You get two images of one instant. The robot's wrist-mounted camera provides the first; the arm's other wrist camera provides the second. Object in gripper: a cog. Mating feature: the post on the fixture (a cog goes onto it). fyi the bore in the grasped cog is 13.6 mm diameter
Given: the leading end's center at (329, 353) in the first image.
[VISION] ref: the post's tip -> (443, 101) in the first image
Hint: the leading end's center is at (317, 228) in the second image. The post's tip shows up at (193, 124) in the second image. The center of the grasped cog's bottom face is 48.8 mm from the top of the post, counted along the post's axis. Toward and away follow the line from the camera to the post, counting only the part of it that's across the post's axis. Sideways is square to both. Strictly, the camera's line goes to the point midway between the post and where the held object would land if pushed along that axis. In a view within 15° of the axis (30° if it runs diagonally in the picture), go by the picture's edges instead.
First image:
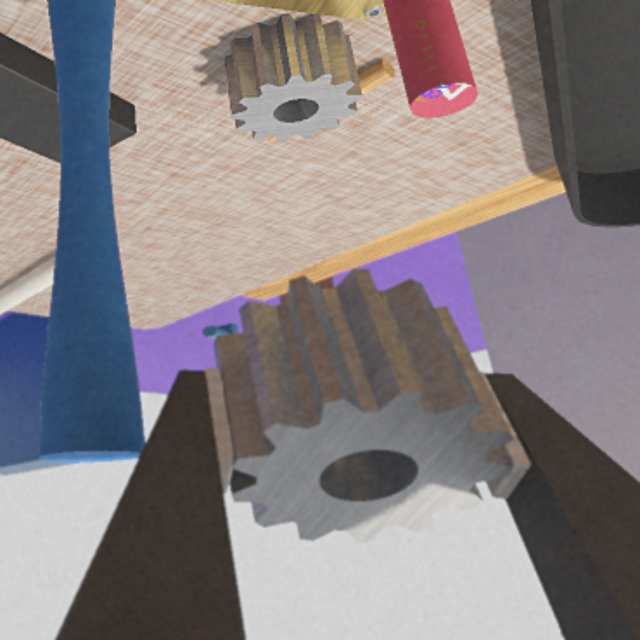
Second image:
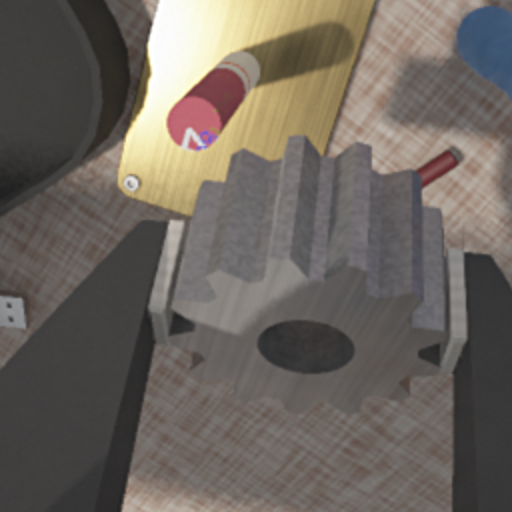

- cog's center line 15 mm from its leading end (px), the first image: (354, 432)
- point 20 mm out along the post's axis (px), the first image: (468, 194)
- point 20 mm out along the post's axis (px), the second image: (170, 150)
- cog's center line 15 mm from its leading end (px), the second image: (309, 307)
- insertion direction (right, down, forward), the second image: [0.09, -0.44, 0.90]
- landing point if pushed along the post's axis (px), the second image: (334, 142)
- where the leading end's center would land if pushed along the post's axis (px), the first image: (287, 102)

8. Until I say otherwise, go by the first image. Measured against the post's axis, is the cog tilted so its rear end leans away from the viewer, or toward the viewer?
toward

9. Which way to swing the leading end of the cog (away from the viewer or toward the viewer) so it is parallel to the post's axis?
toward

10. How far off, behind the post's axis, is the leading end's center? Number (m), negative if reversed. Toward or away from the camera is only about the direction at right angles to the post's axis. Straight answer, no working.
-0.0136

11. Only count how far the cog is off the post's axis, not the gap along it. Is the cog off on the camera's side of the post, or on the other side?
the camera's side
